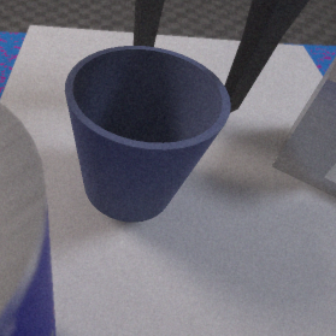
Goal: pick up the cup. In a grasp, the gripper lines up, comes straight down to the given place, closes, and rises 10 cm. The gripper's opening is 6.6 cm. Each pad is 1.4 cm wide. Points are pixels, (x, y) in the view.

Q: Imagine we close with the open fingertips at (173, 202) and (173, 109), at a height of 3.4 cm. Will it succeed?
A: No.
